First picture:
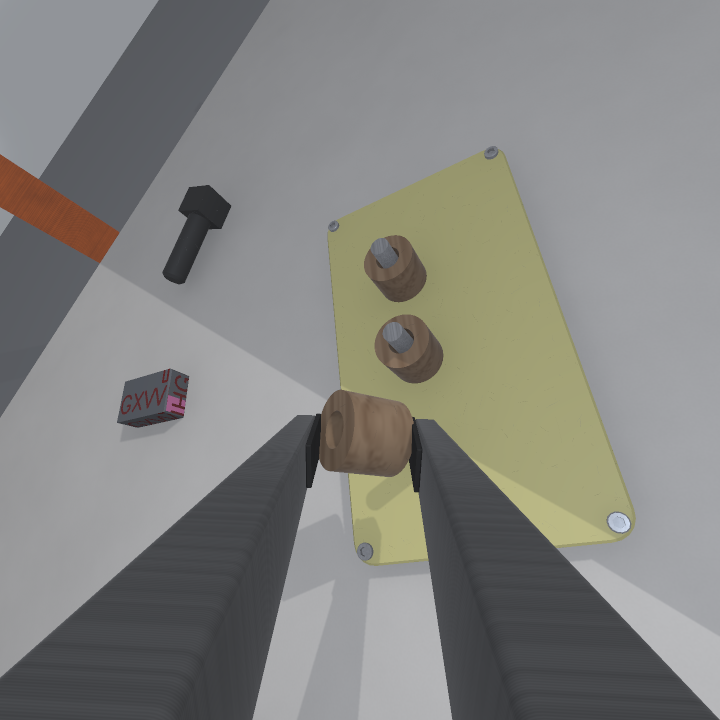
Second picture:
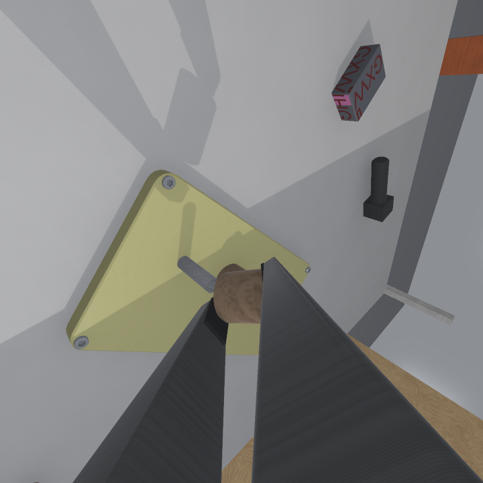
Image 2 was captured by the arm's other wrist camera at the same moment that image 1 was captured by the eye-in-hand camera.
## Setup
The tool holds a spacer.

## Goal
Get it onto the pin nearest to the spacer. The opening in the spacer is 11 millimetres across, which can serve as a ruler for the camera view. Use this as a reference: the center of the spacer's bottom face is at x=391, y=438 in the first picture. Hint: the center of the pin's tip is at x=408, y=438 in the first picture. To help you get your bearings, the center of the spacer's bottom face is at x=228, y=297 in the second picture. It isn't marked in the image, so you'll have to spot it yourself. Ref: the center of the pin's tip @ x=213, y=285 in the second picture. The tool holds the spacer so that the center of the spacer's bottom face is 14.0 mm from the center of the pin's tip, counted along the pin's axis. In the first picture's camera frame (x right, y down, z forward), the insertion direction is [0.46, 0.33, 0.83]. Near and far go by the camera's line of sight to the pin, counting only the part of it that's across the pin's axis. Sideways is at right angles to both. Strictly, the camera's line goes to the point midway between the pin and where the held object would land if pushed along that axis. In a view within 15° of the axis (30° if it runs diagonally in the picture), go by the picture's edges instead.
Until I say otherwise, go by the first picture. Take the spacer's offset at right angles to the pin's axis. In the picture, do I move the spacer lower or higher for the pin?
Move it higher in the picture.
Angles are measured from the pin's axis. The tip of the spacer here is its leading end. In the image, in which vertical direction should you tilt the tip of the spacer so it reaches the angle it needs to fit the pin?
Down
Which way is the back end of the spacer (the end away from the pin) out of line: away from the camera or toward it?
Away from the camera
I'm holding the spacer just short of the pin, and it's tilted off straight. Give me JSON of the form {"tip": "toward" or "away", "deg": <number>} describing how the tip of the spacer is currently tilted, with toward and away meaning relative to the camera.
{"tip": "toward", "deg": 29}
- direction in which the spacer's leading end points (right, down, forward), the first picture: [0.86, 0.20, 0.46]
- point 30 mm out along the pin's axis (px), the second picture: x=253, y=318
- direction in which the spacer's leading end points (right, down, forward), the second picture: [-0.85, 0.13, 0.51]
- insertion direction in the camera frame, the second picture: [-0.65, -0.37, 0.66]
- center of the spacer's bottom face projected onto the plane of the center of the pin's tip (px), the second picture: x=210, y=283
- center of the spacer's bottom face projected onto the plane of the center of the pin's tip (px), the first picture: x=407, y=446
